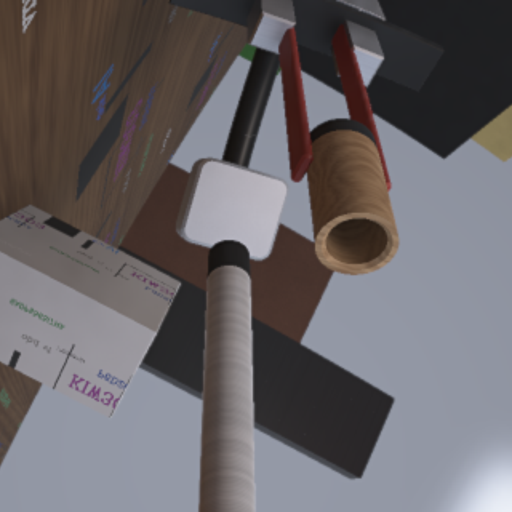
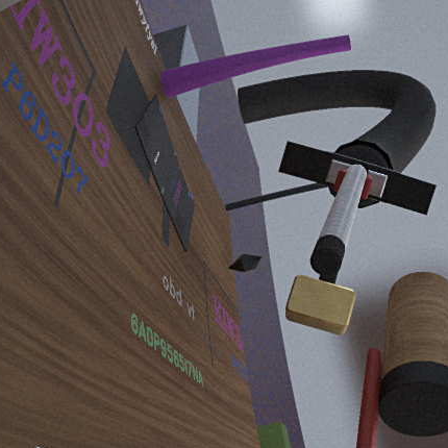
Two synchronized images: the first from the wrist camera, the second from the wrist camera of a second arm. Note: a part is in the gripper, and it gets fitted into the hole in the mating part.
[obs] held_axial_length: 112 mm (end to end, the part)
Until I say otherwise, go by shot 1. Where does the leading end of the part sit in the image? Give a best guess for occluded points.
(229, 253)

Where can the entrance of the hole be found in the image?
(357, 244)

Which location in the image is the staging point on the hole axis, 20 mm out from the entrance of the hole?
(366, 300)

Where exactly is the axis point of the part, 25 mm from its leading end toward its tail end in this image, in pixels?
(228, 321)

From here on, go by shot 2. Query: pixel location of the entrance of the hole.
(422, 300)

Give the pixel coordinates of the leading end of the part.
(325, 263)

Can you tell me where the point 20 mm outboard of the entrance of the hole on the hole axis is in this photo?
(422, 265)

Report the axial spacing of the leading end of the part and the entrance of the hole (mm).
5

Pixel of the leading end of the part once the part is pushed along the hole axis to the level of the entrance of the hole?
(322, 272)

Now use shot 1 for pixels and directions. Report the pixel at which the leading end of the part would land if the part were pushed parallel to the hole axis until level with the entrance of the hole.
(229, 240)

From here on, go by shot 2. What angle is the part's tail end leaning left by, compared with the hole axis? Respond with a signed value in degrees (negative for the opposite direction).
+1

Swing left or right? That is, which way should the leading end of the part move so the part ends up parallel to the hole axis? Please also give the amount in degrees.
1° left

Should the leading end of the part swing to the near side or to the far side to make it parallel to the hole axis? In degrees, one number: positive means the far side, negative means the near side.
+5

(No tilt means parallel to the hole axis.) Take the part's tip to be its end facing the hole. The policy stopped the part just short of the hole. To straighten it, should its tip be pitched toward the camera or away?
Its tip should be pitched away from the camera.

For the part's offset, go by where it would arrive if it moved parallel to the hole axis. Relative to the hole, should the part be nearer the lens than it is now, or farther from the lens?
Farther

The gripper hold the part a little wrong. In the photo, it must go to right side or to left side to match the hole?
Right side

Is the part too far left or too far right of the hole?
left

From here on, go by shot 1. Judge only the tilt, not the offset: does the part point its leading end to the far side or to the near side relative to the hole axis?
Far side

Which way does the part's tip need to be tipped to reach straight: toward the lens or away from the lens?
Toward the lens, by 5°.
